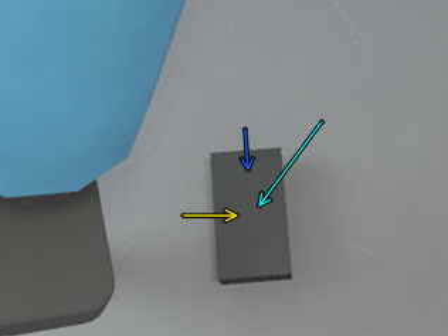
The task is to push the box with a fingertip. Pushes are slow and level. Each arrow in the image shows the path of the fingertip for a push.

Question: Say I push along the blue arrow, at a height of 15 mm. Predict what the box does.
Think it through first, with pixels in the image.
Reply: The push goes from (245, 129) to (248, 169).
In the image, it goes mostly down.
The center of mass is at (251, 216).
The push's line passes through the center of mass.
Pushing down, through the center of mass, slides it with almost no turn.
Answer: It slides along with almost no turn.
